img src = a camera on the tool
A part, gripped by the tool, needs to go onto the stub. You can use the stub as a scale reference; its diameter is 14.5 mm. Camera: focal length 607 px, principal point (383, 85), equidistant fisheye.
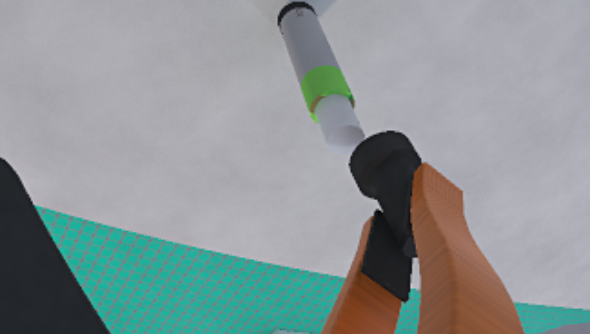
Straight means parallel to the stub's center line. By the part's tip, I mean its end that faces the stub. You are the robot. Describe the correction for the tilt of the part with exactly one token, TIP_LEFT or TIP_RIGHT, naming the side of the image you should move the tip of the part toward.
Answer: TIP_RIGHT
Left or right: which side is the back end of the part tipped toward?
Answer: Right
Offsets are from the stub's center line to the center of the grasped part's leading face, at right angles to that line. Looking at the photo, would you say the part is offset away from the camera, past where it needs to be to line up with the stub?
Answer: Yes
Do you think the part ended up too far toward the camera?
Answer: No
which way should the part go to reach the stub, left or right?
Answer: left
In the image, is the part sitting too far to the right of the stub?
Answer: Yes
